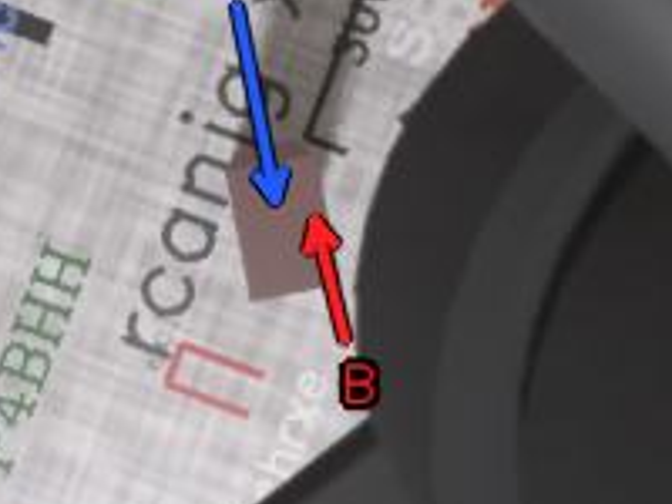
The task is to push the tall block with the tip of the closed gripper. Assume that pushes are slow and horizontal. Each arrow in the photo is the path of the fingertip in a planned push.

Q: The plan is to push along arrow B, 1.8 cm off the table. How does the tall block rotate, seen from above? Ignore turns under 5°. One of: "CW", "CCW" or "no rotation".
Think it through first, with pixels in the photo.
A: The push goes from [345, 340] to [315, 221].
In the photo, it goes mostly up.
The center of mass is at [276, 204]. Projected to the push's height, it's at [273, 193].
The push's line passes right of the center of mass.
Pushing up, right of the center of mass, turns it counterclockwise.
Answer: CCW
